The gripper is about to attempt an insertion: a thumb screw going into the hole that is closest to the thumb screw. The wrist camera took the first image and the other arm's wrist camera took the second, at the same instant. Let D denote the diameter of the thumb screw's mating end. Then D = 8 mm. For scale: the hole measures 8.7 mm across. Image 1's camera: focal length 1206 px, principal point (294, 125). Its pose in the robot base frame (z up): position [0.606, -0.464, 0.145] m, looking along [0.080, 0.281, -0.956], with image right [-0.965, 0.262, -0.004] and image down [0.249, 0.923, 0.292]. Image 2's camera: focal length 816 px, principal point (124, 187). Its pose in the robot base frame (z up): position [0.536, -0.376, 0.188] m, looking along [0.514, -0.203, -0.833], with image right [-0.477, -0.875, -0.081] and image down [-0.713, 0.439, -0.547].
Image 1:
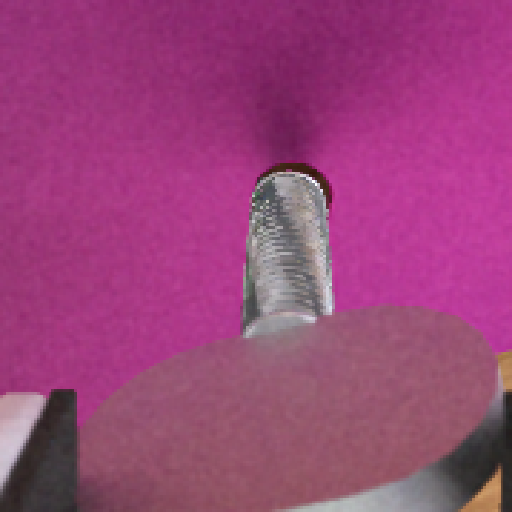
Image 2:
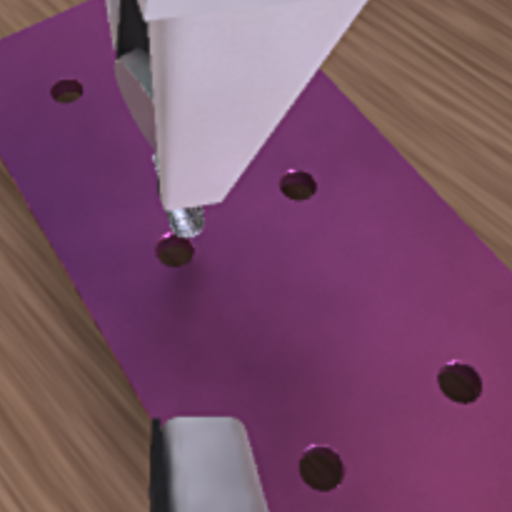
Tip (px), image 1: (288, 204)
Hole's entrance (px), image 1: (292, 200)
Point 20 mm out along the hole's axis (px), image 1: (290, 274)
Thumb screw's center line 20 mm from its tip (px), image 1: (287, 305)
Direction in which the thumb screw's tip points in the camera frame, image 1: [0.00, -0.38, 0.93]
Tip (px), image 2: (187, 223)
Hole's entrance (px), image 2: (174, 249)
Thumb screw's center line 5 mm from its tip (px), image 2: (185, 212)
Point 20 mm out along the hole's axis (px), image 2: (171, 204)
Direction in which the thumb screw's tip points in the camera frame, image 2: [0.17, 0.52, 0.84]
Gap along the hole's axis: 10.1 mm
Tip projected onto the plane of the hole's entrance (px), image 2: (188, 245)
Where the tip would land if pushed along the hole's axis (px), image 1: (289, 171)
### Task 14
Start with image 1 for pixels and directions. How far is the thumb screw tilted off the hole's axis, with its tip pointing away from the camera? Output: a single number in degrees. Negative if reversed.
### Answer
-5
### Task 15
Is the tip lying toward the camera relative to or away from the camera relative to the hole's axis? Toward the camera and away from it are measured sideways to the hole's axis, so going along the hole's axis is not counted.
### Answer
Toward
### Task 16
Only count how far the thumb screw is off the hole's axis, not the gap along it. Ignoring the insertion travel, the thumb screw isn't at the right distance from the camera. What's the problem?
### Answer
It's too close to the camera.
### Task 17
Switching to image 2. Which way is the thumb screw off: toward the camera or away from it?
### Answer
Away from the camera, 1.1 mm.
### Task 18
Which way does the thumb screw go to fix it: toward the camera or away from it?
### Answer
Toward the camera, 1.1 mm.
